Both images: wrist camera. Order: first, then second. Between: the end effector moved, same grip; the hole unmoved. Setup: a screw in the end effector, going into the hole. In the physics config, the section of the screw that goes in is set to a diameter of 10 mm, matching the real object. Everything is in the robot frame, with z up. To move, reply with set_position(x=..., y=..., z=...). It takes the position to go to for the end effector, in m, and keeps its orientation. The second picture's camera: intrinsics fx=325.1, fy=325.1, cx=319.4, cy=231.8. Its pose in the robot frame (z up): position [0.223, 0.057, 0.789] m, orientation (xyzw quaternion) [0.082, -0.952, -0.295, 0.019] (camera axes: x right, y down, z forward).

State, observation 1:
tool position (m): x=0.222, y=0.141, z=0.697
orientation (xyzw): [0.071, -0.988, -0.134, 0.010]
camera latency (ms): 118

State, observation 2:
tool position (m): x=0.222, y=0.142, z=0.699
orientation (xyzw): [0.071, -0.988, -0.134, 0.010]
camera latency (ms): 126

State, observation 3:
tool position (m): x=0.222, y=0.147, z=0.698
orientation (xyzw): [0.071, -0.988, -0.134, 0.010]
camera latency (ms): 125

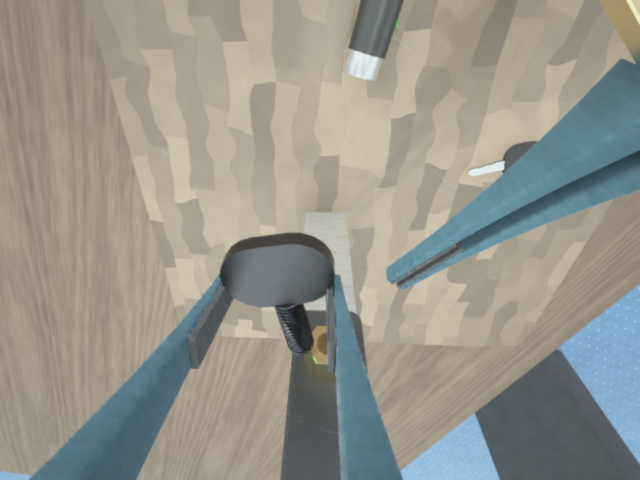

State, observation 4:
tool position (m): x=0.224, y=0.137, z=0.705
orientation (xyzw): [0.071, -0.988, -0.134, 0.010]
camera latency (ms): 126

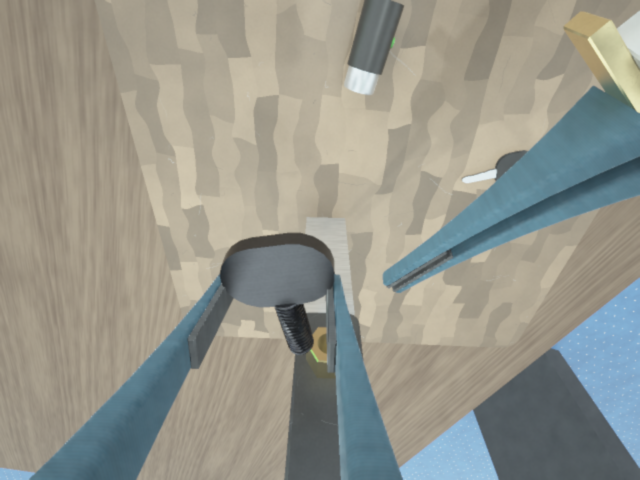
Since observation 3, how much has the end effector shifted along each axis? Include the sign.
x=0.002, y=-0.010, z=0.007
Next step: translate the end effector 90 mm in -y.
set_position(x=0.224, y=0.047, z=0.705)
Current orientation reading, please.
[0.071, -0.988, -0.134, 0.010]
